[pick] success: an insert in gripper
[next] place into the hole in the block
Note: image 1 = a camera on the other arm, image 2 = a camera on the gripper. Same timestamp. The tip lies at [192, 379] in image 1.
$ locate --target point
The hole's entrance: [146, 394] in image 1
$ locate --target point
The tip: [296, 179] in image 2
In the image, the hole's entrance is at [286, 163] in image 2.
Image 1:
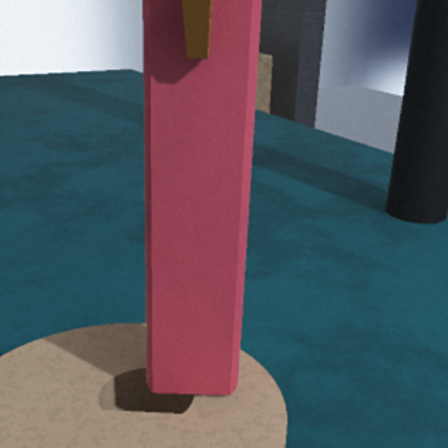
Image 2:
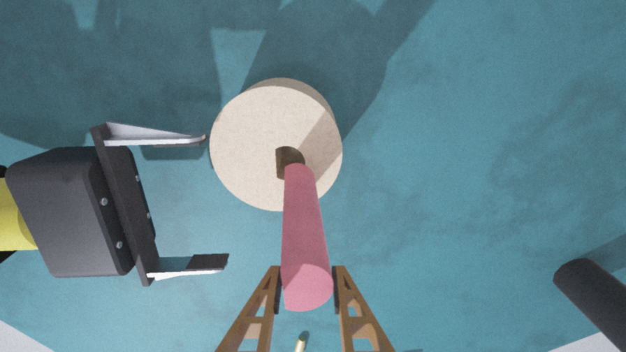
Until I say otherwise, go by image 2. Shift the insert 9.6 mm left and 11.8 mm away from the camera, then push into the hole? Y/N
No. That move goes the wrong way. Swing the insert's tail end 4° left, pivoting on its tip. Turn it 3° clockwise, as seen from its tail end. Move the insert 9.6 mm left and 11.8 mm toward the camera. Then slide it straight in.
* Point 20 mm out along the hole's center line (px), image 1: [144, 338]
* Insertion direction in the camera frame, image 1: [-0.04, 0.87, 0.48]
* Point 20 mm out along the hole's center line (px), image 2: [284, 174]
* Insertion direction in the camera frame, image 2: [0.00, -0.42, 0.91]
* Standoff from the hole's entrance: 1.1 mm
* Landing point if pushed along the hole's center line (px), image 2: [296, 179]
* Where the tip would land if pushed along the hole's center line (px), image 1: [192, 382]
